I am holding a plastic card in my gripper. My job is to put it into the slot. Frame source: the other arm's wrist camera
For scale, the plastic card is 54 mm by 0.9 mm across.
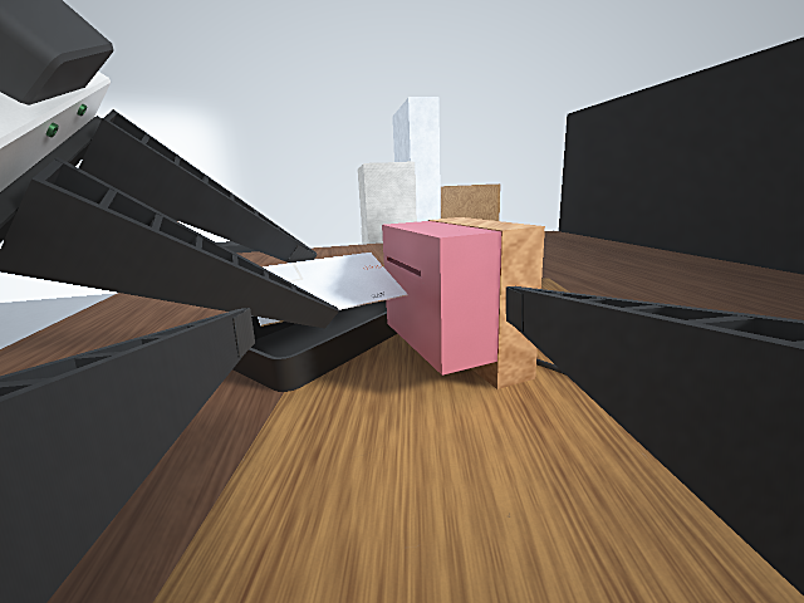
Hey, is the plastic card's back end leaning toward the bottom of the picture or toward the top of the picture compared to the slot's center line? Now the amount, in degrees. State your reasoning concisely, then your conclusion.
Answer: Tip at (387, 272)
50 mm back along its center line: (314, 284)
If it were straight, that would be at (311, 282)
The difference has a component of 2.6 px toward the bottom of the picture
At about 1.65 px/mm, that's 2.6 / 1.65 = 1.6 mm
Its back end leans asin(1.6 / 50) = 2° that way, so its tip points toward the top of the picture
Answer: Down, 2 degrees
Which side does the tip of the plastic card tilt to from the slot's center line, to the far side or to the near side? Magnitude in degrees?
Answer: Far side, 8 degrees
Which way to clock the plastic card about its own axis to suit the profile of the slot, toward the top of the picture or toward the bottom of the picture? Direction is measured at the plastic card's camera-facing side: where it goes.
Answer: Up
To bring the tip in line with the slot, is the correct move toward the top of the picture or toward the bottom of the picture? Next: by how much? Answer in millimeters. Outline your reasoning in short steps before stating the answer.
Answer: Tip at (387, 272), slot at (401, 265)
Gap along the axis ≈ 5.7 mm
Pushed straight in, it lands at (395, 271)
Its miss has a component of 4.5 px toward the bottom of the picture
Scale that way ≈ 1.54 px/mm
Offset = 4.5 / 1.54 = 2.9 mm
Answer: Up, 2.9 mm
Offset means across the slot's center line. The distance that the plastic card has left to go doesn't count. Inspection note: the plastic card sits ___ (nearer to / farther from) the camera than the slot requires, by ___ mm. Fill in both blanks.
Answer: Farther from, 12.3 mm
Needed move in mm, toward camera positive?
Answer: 12.3 mm
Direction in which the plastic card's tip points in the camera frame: [0.87, -0.17, 0.47]
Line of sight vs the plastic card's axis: 63 degrees
